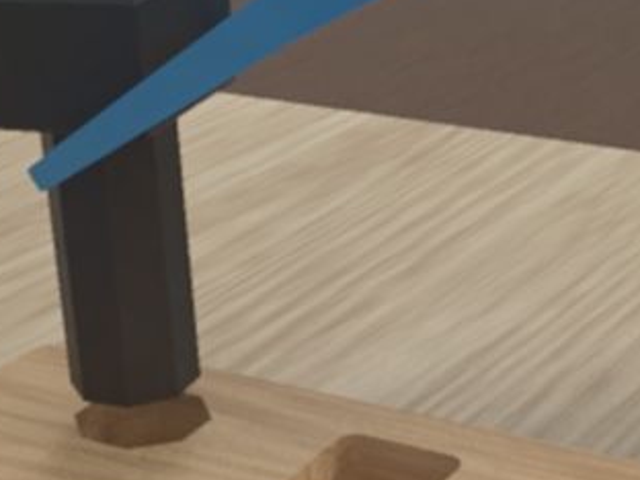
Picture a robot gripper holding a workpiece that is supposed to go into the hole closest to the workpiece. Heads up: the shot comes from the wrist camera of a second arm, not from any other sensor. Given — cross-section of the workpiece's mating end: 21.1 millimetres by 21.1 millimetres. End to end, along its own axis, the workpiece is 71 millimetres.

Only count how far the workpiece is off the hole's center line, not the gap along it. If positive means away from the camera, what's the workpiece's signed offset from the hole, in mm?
+1 mm
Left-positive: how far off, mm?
1 mm
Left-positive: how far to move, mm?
-1 mm
